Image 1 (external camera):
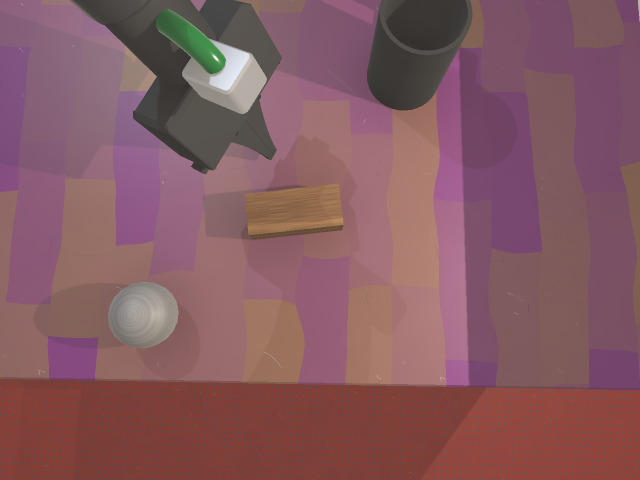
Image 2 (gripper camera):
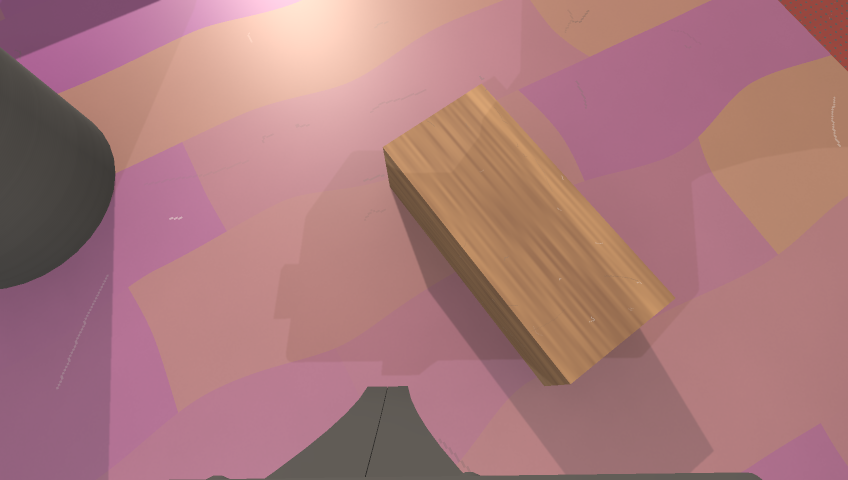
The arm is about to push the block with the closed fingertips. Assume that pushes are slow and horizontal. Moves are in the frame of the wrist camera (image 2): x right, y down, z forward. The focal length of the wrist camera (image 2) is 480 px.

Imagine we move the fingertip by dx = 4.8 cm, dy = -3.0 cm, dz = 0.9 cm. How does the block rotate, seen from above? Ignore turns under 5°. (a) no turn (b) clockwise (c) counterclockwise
c

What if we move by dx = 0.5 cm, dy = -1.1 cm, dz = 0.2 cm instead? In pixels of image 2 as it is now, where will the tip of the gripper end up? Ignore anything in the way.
[406, 353]
